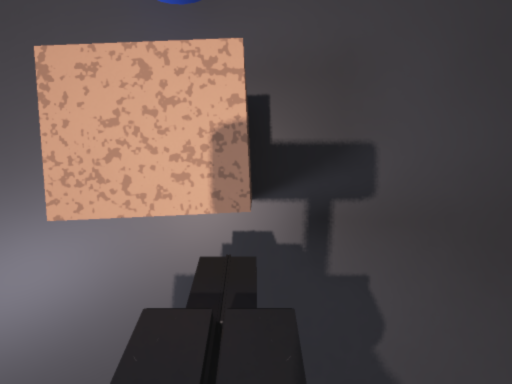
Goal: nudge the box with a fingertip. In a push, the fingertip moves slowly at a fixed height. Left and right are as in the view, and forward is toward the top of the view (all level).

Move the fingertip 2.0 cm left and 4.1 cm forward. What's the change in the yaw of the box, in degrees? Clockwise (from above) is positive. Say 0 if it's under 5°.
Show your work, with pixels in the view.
The push goes from (229, 270) to (180, 172).
In the view, it goes mostly up.
The center of mass is at (174, 145). Projected to the push's height, it's at (166, 141).
The push's line passes through the center of mass.
Pushing up, through the center of mass, slides it with almost no turn.
Answer: 0
